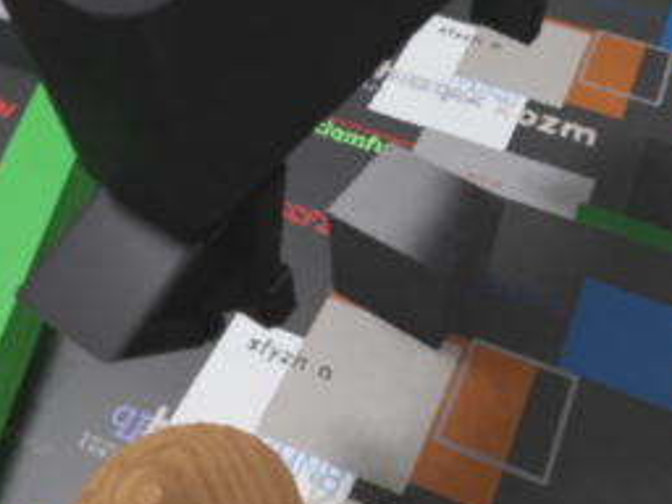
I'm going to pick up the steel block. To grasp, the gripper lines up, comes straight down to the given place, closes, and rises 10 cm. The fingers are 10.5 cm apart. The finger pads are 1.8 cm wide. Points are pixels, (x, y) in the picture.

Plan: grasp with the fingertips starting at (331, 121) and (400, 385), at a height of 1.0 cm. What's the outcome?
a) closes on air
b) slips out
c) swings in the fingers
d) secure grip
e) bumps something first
b
